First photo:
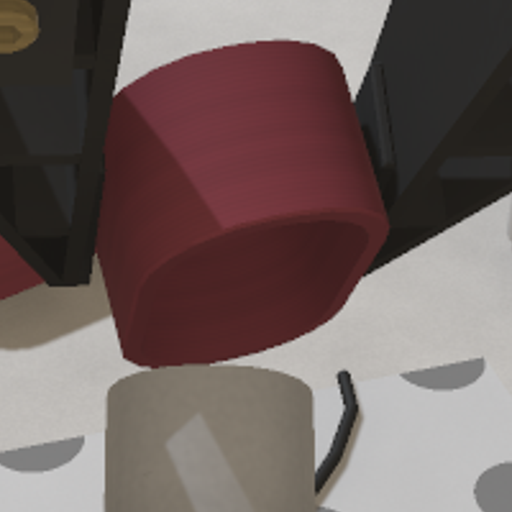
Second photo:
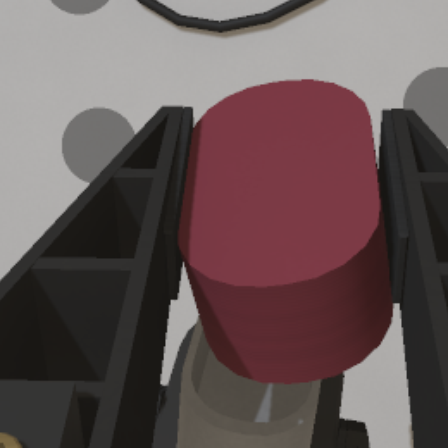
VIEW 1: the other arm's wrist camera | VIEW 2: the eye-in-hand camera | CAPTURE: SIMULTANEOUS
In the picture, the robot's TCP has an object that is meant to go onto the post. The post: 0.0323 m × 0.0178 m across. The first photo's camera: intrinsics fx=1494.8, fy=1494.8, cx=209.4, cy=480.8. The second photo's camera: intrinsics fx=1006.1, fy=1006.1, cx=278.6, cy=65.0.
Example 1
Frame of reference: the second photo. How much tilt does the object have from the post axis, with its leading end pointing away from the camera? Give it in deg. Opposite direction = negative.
3
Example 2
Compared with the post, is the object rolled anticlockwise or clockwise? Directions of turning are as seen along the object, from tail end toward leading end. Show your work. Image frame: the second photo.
Across its leading end, its midline runs from (209,274) to (388,255)
Matched to the post, that would run from (211,265) to (388,263)
So it's rolled about 8° anticlockwise
Answer: anticlockwise
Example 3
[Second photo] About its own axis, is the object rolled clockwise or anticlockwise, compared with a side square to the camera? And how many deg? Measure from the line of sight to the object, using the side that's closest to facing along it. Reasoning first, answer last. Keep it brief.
Across its leading end, its midline runs from (209,274) to (388,255)
Square to the camera, that would run from (209,283) to (386,246)
So it's rolled about 8° clockwise
Answer: 8° clockwise
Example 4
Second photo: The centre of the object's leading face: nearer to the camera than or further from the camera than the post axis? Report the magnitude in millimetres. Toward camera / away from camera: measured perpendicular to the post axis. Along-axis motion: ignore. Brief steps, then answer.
The second photo: leading end at (298,264), post at (260,335)
The first photo: leading end at (248,299), post at (209,426)
Let g be the gap along the axis, d the offset away from the second photo's camera, and s the offset to the right in the second photo
s ≈ 3.7 mm
In the second photo it looks 9.3 mm out along the axis: 0.69 g + 0.72 d - 0.01 s = 9.3
In the first photo it looks 12.0 mm out along the axis: 0.95 g - 0.31 d - 0.02 s = 12.0
Solving: g = 12.9 mm, d = 0.6 mm
Answer: 0.6 mm further
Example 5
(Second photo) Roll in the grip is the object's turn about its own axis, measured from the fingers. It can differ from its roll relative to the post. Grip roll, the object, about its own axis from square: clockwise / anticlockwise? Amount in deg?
0°
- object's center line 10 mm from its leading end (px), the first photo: (222,202)
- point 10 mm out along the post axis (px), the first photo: (209,324)
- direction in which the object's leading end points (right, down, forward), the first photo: [0.25, 0.95, -0.20]
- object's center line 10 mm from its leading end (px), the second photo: (286,206)
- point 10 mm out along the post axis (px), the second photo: (267,280)
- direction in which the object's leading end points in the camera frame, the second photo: [0.16, 0.82, 0.54]
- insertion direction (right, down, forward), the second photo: [-0.10, 0.85, 0.52]
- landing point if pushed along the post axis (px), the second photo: (288,335)
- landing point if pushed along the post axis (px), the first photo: (249,429)
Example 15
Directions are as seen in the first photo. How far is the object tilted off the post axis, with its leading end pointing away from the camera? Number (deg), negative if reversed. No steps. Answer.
4
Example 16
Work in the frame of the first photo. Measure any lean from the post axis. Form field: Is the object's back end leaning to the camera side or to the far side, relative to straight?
The back end leans 4° to the camera side.
